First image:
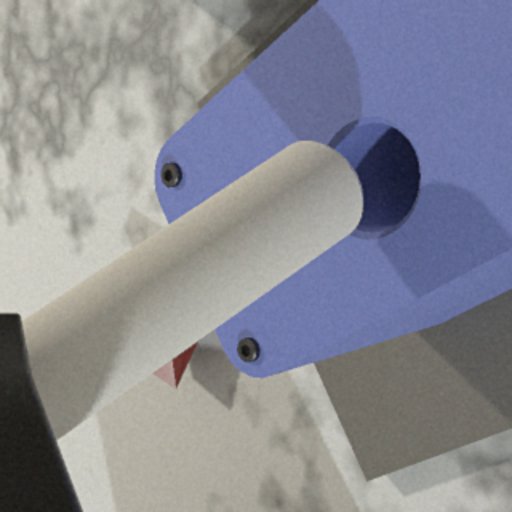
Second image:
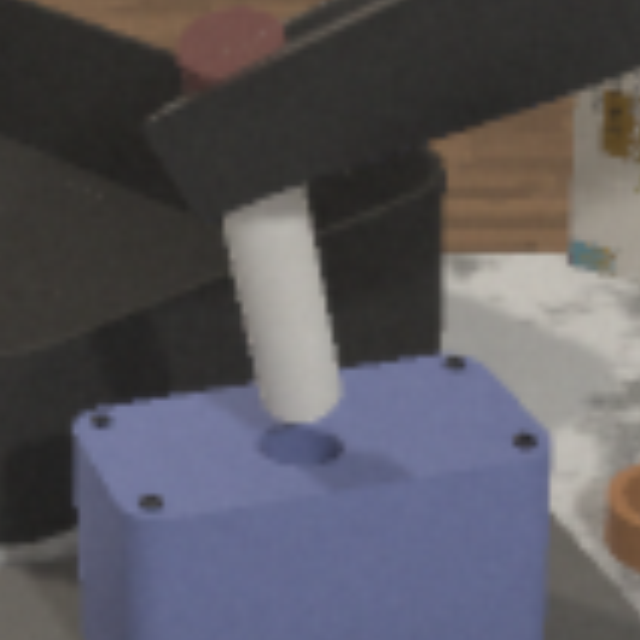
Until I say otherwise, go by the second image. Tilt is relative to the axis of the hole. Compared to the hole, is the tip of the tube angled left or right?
Right.
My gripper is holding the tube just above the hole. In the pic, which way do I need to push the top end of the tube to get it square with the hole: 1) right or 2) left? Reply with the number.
1
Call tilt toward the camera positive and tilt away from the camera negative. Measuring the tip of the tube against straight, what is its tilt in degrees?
-19°
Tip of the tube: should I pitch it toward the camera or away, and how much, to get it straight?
Toward, 19°
